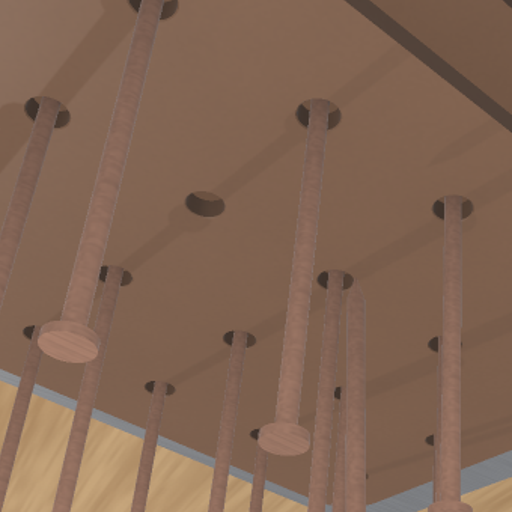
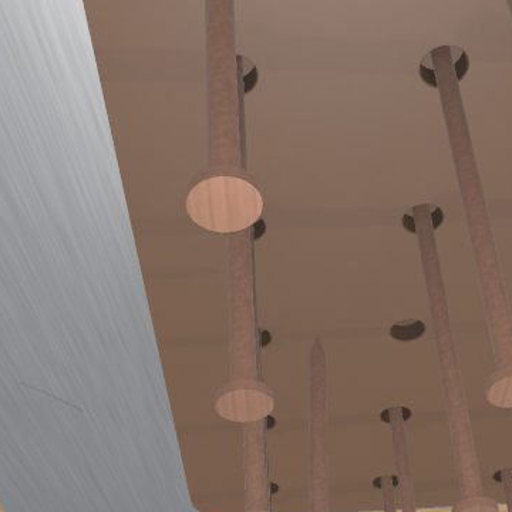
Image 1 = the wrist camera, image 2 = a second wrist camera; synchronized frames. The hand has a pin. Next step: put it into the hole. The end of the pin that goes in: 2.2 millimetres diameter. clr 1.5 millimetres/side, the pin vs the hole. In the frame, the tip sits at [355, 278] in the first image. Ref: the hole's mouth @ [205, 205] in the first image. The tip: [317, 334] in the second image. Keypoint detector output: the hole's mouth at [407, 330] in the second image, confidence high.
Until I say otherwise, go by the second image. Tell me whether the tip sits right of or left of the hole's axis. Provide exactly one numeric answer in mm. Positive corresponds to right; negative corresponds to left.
-12.3
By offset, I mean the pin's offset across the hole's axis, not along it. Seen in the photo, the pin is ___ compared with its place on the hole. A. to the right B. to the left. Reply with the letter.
B
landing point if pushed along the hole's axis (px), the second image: [311, 268]
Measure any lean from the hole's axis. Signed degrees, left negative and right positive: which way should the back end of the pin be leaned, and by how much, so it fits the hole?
+4°
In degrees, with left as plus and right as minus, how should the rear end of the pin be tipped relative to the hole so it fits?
-4°
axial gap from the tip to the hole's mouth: 11.2 mm
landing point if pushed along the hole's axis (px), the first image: [360, 208]
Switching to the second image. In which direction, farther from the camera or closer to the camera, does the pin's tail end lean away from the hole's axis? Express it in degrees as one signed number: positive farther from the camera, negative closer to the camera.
-2
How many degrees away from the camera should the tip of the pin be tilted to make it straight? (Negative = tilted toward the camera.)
-2°
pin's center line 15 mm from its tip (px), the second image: [317, 433]
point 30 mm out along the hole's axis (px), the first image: [169, 406]
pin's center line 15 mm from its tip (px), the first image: [355, 381]
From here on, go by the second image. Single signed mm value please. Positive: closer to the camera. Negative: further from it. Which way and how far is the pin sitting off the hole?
16.1
